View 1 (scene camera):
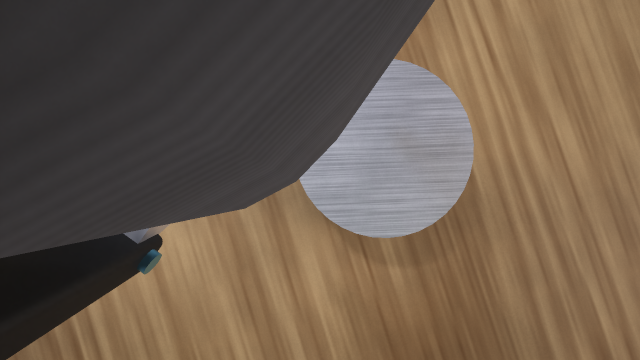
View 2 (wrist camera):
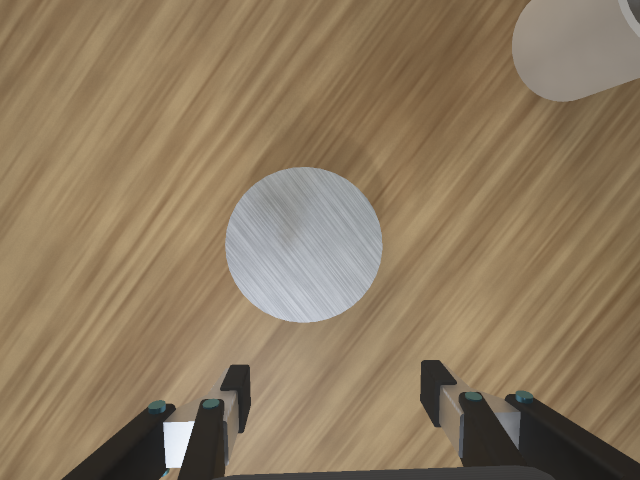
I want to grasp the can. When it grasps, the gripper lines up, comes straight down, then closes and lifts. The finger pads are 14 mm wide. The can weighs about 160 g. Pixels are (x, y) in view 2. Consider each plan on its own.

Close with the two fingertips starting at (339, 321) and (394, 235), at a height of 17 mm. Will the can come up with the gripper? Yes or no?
No

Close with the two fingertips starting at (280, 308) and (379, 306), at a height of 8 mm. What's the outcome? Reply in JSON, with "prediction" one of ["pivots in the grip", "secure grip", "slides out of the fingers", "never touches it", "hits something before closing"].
{"prediction": "hits something before closing"}

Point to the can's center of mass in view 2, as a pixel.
(304, 242)
